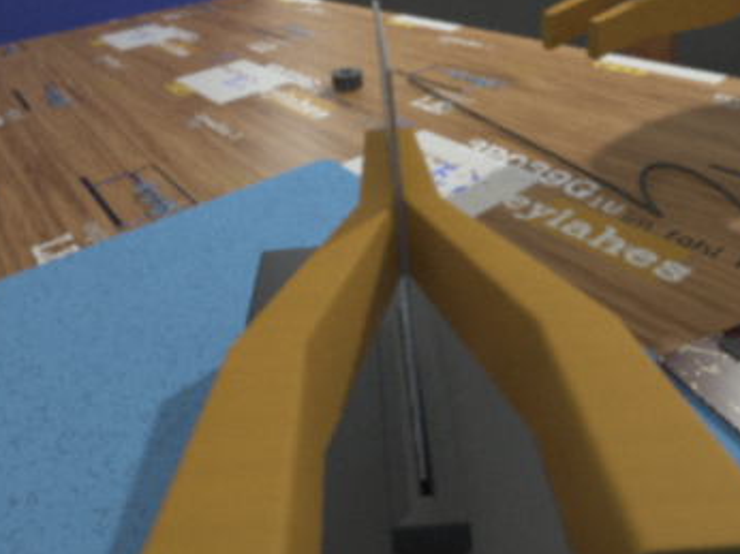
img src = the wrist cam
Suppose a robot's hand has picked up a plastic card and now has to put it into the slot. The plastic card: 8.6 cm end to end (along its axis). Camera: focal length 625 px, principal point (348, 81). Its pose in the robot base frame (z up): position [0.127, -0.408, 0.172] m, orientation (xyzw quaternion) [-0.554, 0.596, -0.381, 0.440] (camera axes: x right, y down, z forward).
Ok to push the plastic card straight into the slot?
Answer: Yes. It's lined up and straight, so slide it straight in.

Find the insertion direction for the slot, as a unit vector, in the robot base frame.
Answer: [0.00, 0.00, -1.00]

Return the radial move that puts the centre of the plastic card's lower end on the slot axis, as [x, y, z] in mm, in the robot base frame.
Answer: [0.5, -0.4, 0.0]

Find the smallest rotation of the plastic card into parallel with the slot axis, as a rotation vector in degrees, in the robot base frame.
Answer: [0, 0, 0]

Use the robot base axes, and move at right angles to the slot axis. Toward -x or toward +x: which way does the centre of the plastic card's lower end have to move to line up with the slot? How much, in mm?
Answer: +x, 0.5 mm
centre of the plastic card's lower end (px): (410, 375)
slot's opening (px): (413, 385)
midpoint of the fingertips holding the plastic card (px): (391, 161)
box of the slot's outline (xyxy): [399, 308, 432, 494]
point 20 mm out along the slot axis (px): (407, 317)
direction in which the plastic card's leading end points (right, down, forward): [0.10, 0.94, 0.32]
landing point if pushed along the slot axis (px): (411, 386)
